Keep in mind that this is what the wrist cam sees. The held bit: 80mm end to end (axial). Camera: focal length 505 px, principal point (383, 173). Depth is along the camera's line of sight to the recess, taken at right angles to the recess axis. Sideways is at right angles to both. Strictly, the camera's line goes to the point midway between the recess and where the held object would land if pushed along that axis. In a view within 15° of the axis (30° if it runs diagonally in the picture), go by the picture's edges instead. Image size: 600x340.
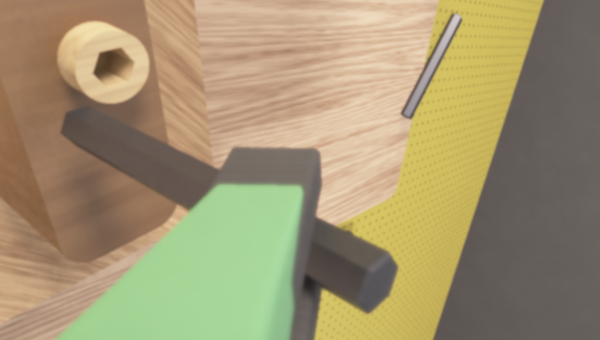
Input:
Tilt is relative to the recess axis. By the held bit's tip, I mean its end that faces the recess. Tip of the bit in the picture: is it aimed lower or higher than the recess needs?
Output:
lower
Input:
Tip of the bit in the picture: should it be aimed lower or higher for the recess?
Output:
higher
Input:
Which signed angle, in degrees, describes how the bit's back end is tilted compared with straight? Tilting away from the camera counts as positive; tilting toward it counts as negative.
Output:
-4°
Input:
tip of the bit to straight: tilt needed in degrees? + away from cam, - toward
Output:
-4°
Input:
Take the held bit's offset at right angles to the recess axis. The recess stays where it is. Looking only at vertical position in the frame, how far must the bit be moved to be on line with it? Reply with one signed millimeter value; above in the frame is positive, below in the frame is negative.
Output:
+14.0 mm
